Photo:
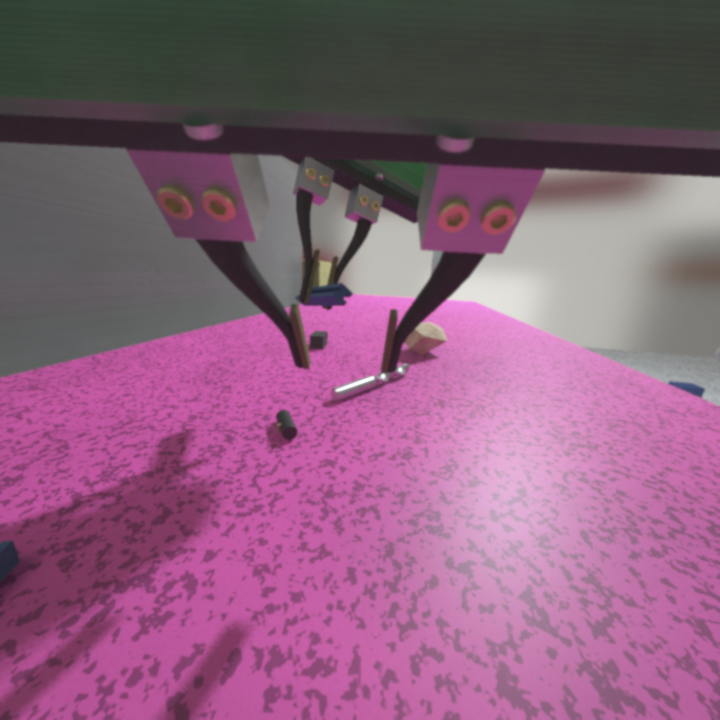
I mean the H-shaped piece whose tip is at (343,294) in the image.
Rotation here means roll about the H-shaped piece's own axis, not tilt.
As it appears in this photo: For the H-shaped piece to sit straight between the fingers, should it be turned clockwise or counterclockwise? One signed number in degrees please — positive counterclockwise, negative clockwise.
25
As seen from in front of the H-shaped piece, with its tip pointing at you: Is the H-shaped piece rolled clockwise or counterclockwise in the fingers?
Clockwise
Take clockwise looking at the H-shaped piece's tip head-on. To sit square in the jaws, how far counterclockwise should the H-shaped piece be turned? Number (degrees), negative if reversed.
25
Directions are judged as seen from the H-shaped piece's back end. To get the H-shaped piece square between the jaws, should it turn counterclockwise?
No
